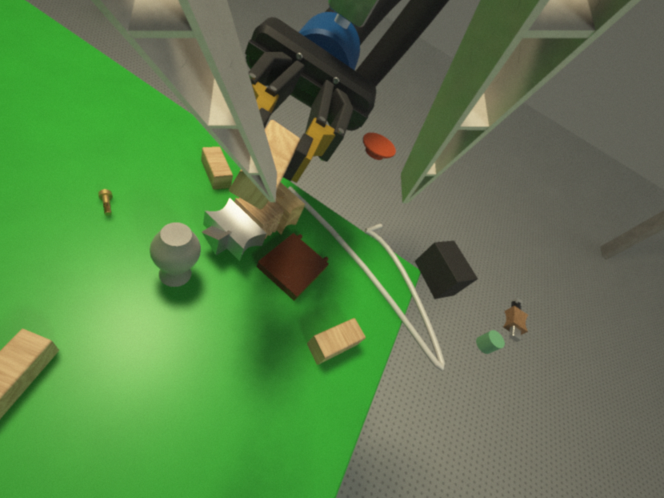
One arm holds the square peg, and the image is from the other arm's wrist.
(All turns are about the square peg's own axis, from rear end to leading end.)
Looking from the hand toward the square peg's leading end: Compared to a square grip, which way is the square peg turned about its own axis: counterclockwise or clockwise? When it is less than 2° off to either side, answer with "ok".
Counterclockwise
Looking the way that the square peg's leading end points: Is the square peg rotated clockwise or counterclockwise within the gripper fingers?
Counterclockwise
